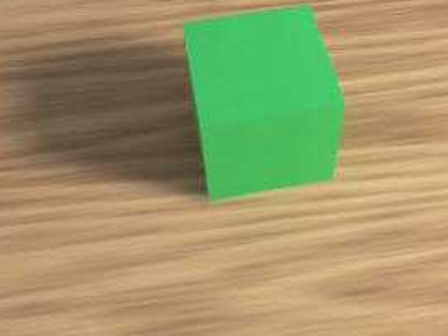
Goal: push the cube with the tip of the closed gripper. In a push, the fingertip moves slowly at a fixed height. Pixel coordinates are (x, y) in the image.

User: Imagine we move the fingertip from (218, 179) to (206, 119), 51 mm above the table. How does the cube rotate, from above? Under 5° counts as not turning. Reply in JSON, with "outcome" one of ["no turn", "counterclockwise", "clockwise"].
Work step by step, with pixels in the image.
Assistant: In the image, it goes mostly up.
The center of mass is at (259, 102). Projected to the push's height, it's at (259, 73).
The push's line passes left of the center of mass.
Pushing up, left of the center of mass, turns it clockwise.
Answer: {"outcome": "clockwise"}
